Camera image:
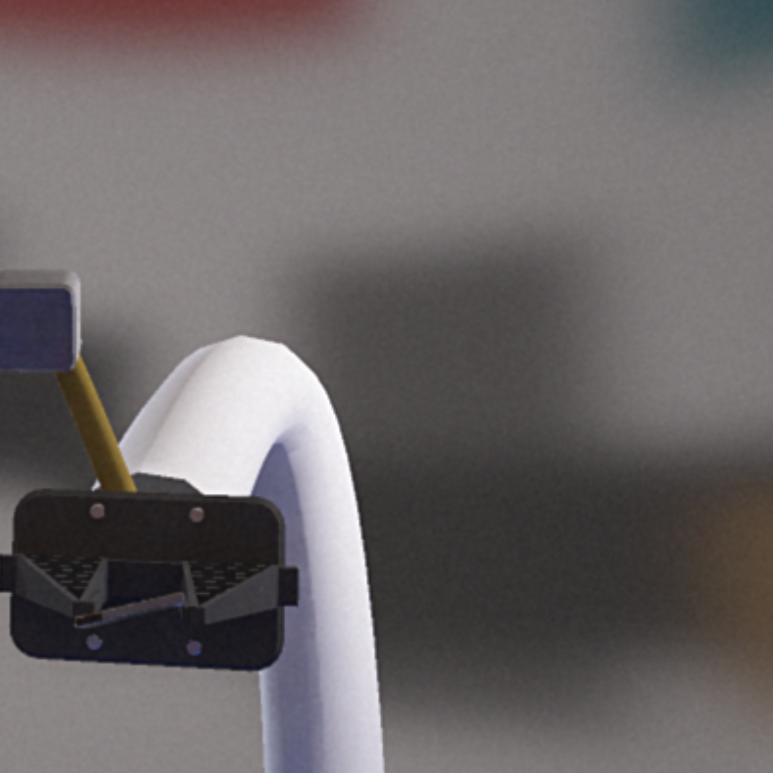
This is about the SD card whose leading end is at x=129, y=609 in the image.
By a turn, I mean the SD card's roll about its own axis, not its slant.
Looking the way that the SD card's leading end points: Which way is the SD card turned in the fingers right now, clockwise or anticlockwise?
clockwise
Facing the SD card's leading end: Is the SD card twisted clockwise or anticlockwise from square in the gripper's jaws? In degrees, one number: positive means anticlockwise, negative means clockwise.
16.0
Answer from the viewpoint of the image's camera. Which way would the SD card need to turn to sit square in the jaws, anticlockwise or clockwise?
clockwise
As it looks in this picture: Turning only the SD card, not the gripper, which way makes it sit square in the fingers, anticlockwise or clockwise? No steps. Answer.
clockwise
